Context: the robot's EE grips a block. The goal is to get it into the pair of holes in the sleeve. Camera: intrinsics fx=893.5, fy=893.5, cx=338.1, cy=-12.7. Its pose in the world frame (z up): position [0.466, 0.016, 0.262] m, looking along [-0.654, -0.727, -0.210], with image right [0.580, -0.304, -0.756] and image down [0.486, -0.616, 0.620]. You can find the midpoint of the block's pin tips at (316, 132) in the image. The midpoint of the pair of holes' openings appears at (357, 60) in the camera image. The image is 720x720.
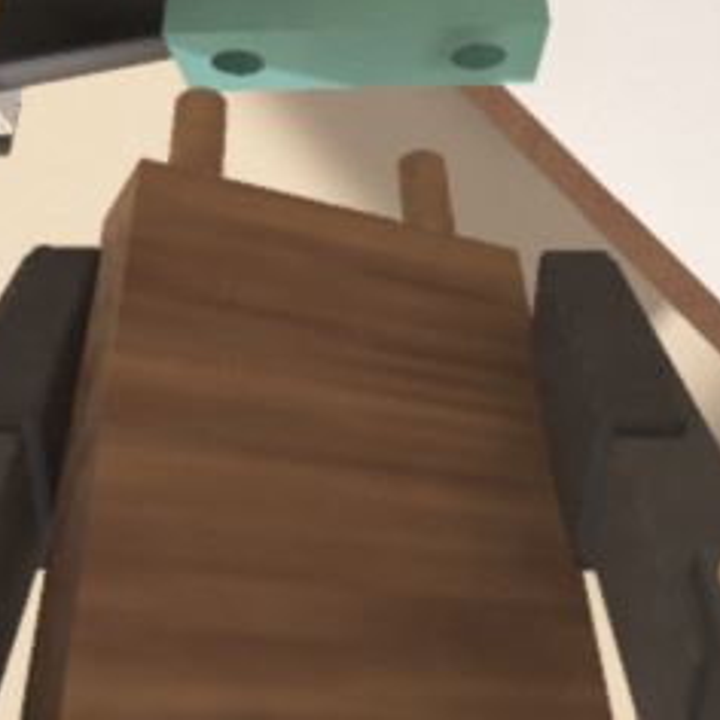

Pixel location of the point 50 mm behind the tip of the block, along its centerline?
(328, 569)

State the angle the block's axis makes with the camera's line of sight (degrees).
53°

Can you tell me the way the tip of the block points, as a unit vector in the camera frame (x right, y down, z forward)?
[-0.04, -0.69, 0.72]

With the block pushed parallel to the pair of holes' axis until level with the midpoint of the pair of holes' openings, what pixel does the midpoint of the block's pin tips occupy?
(317, 73)

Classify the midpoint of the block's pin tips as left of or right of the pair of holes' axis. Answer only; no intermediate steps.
Left

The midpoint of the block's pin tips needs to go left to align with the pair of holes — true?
No

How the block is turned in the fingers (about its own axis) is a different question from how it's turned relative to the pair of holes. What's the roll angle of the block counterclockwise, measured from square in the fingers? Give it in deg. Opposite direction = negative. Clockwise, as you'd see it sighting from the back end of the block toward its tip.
-26

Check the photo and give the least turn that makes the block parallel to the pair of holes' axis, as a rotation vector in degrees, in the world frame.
[7, -7, -10]

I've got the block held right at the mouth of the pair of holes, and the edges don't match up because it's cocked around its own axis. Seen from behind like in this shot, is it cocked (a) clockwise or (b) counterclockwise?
a

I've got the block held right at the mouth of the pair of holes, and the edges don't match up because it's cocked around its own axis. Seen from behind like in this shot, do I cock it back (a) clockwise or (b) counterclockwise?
b

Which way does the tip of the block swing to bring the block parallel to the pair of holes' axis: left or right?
Right

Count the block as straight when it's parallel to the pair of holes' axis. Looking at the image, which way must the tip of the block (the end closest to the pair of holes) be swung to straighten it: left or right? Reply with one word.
right

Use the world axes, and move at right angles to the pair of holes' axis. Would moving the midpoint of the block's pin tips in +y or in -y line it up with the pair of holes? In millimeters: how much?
+y, 2.0 mm

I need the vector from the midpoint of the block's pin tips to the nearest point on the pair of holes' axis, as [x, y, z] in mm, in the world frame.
[4.3, 2.0, -4.7]

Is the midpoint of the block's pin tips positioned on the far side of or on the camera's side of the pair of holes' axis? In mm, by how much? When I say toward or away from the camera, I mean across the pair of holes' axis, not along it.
Far side, 3.9 mm

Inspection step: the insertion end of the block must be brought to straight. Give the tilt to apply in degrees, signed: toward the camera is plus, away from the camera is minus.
14°

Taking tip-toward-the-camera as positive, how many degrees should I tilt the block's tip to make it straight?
14 degrees
